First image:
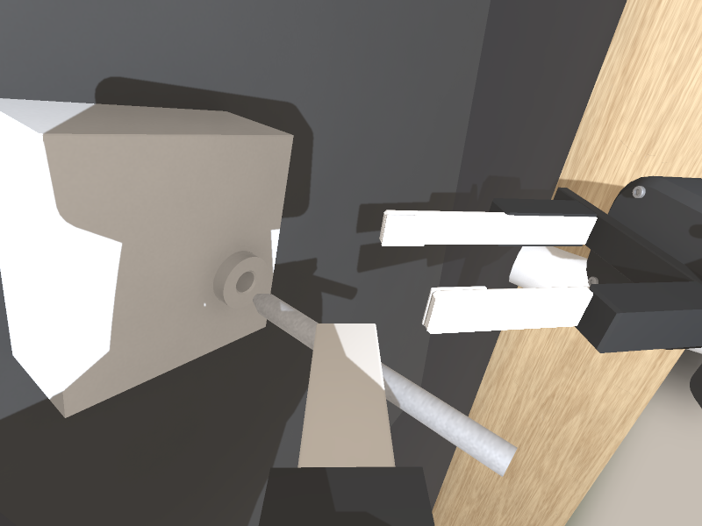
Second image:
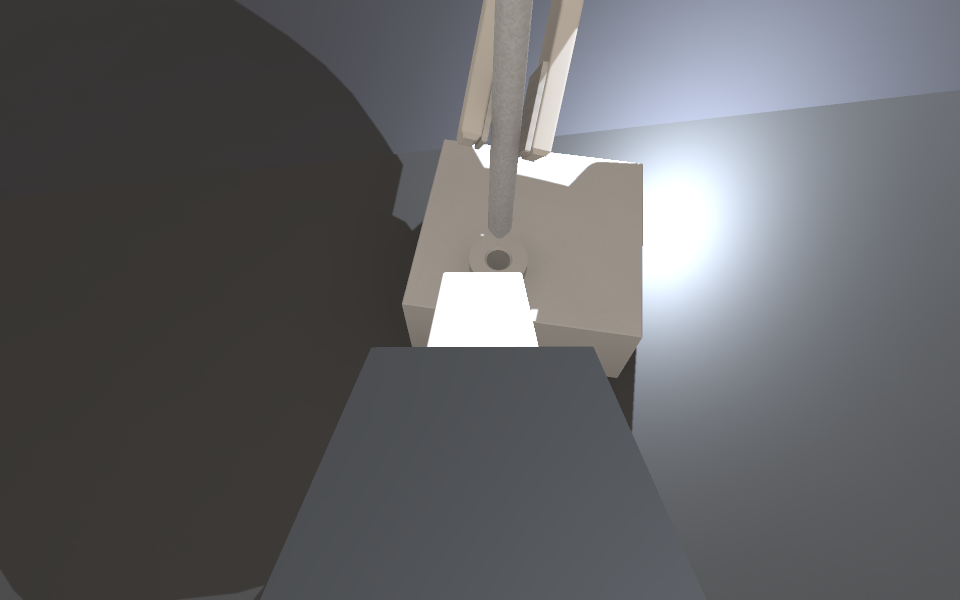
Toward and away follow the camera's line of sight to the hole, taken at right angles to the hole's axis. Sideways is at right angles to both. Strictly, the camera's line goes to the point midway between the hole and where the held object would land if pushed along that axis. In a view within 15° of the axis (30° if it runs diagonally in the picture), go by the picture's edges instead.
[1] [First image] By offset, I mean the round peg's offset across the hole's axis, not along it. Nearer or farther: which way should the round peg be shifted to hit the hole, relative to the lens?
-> Farther
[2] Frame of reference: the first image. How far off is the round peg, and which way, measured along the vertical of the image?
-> 2.1 mm toward the bottom
